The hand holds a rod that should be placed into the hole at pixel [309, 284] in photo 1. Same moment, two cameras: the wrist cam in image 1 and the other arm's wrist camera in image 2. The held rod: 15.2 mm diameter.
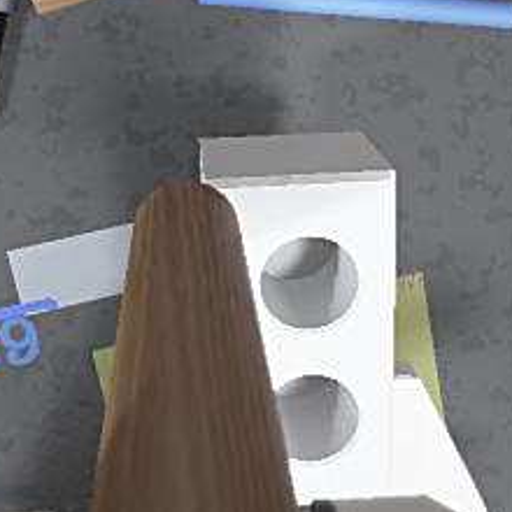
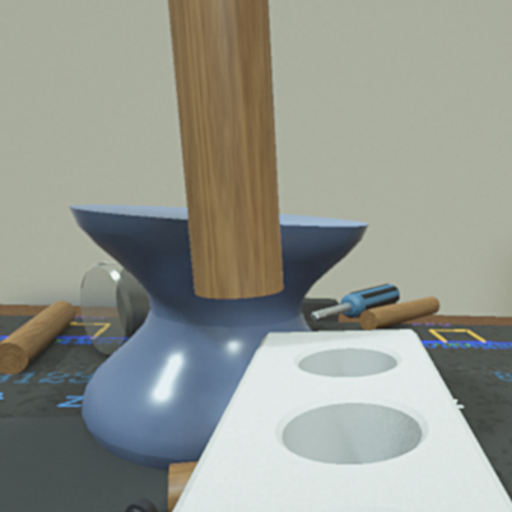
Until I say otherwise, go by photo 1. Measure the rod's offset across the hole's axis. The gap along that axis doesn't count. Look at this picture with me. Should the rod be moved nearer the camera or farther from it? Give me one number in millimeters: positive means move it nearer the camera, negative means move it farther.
-15.8 mm
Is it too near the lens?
Yes
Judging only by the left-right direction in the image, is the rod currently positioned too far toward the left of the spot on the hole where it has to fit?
Yes
